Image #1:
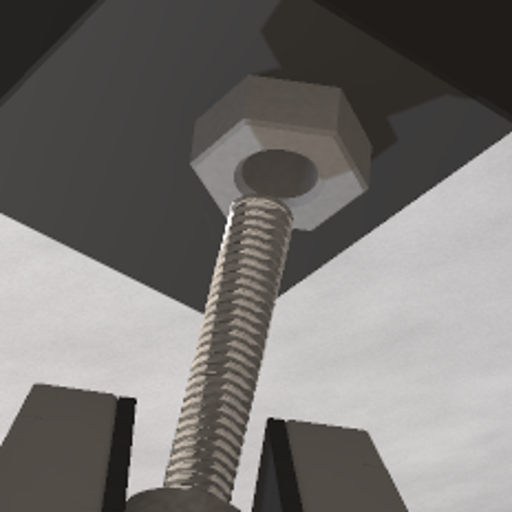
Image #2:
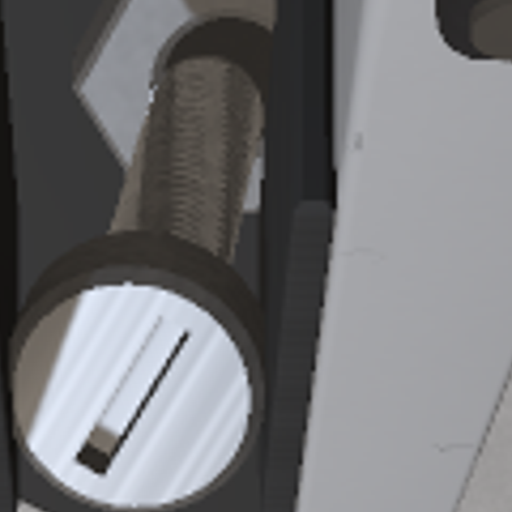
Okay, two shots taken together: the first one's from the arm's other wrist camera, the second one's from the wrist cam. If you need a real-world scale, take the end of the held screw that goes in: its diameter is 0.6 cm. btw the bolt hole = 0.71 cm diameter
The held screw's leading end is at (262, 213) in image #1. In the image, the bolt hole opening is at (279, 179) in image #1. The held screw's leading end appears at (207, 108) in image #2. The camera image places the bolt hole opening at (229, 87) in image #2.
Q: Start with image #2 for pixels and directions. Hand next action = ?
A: Swing the held screw's back end 6° right and 2° away from the camera, pivoting on its tip. Shift the held screw 1 mm right and 1 mm away from the camera. Then guide it straight in.
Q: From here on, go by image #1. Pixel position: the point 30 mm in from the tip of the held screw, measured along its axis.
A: (198, 486)
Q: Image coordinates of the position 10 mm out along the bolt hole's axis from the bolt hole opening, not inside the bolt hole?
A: (270, 266)
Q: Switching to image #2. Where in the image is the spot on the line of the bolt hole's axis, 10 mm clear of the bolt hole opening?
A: (233, 155)
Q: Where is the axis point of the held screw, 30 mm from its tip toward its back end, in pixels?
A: (151, 321)
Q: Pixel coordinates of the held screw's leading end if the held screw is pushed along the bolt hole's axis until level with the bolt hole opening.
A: (205, 78)
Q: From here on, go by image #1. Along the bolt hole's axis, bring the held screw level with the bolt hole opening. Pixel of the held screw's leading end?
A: (266, 174)
